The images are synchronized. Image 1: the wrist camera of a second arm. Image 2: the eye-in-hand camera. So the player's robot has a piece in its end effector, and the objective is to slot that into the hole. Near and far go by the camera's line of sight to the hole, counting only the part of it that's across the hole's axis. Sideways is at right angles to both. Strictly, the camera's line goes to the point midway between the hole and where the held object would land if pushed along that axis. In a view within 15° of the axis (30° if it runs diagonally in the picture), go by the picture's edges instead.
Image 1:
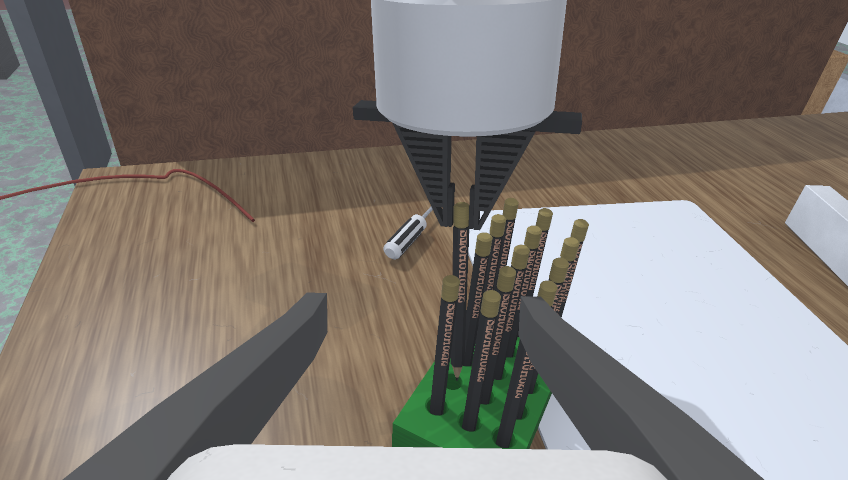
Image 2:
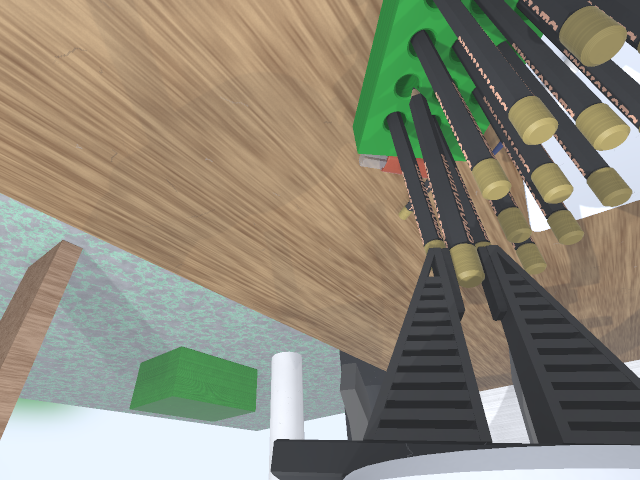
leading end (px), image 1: [456, 380]
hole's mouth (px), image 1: [452, 380]
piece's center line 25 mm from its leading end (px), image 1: [457, 346]
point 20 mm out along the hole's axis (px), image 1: [455, 356]
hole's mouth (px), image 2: [407, 87]
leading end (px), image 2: [413, 88]
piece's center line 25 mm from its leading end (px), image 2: [421, 115]
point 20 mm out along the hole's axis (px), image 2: [417, 111]
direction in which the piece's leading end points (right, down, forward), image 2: [0.04, -0.75, 0.66]
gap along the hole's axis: 1 mm
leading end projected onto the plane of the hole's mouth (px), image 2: [413, 86]
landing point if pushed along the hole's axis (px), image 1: [456, 381]
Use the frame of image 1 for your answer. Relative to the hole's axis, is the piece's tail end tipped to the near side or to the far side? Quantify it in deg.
5 deg to the far side
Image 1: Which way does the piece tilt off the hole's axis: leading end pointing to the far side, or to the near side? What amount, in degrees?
5 deg to the near side
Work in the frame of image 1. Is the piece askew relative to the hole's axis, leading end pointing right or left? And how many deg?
5 deg right
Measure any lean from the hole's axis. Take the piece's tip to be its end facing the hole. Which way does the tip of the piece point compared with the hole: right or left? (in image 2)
Right
